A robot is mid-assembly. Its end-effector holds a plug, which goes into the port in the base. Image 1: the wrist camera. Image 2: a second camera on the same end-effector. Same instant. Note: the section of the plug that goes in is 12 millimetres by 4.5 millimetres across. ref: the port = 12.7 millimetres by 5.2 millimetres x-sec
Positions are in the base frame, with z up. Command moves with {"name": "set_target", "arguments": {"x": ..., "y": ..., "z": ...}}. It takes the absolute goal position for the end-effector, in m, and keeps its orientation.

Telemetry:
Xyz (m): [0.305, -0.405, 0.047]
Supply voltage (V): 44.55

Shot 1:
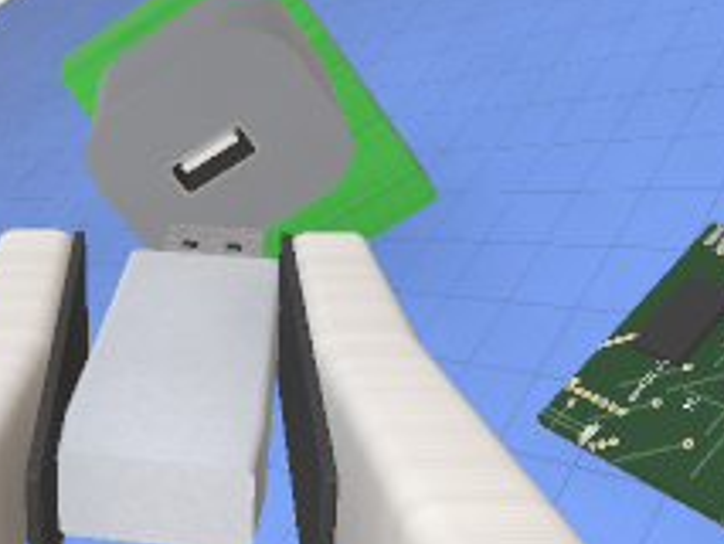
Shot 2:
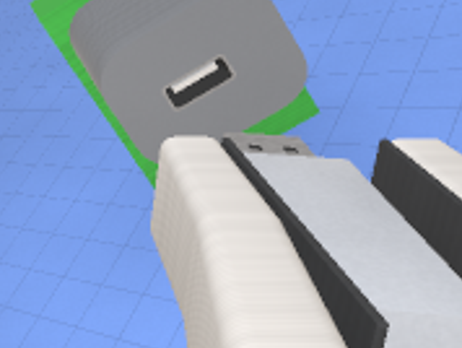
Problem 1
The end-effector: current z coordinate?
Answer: 0.047 m
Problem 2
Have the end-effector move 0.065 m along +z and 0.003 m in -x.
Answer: {"name": "set_target", "arguments": {"x": 0.302, "y": -0.405, "z": 0.112}}
